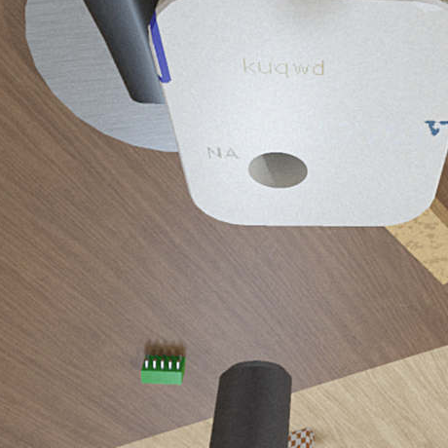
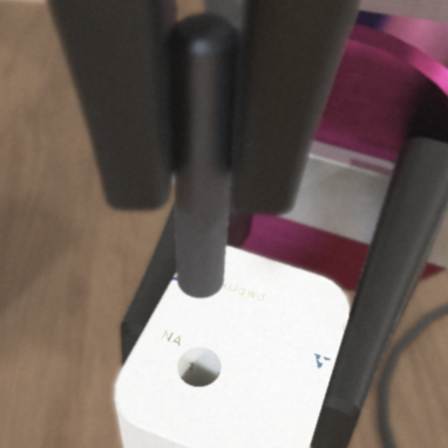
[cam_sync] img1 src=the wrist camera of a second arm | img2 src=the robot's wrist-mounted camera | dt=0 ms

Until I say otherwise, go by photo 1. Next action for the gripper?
It's lined up and straight, so push it straight in.
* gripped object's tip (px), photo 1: (257, 370)
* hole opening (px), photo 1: (278, 170)
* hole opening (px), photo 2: (199, 366)
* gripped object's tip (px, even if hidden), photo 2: (200, 282)
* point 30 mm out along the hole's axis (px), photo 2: (201, 224)
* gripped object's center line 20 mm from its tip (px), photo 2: (202, 157)
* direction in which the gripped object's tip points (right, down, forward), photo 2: [-0.05, 0.70, 0.71]
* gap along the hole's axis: 19.7 mm
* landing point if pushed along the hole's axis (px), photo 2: (199, 366)
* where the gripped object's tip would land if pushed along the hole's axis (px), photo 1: (278, 170)
